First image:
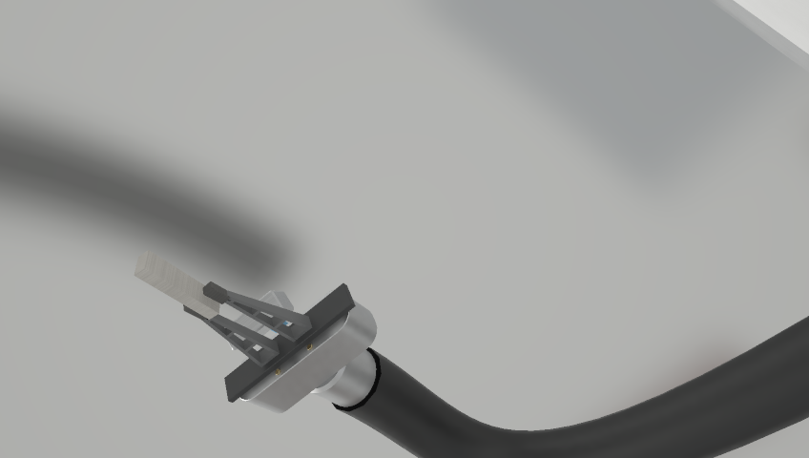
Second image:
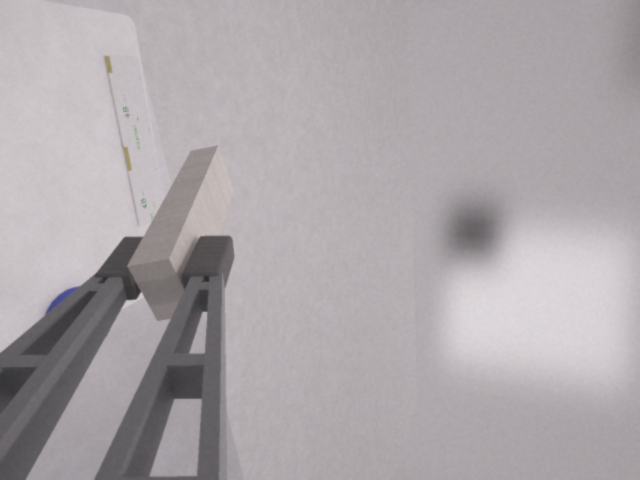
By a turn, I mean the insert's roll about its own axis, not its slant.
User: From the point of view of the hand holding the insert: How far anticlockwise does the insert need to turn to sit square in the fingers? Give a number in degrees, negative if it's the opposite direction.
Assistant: -11
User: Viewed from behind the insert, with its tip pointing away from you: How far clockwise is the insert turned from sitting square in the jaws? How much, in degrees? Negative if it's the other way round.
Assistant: -11
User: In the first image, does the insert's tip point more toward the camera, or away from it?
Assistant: toward
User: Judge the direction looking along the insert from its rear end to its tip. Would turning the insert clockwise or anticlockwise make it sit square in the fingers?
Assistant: clockwise
